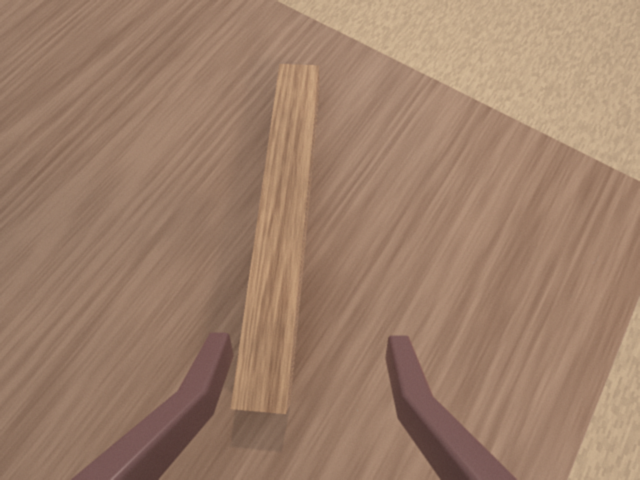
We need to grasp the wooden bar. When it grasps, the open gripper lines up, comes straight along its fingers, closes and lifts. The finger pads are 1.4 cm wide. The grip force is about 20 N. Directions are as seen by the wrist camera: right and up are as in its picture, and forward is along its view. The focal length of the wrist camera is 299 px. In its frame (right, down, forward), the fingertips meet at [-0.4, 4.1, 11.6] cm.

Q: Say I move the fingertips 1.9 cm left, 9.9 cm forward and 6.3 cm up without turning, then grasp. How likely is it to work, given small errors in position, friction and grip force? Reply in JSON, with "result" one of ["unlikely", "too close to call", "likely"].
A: {"result": "likely"}

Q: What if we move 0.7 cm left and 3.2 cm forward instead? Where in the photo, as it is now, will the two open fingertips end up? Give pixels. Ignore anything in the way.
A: [237, 322] and [358, 324]

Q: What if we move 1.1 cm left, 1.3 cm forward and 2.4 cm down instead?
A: [214, 391] and [353, 394]
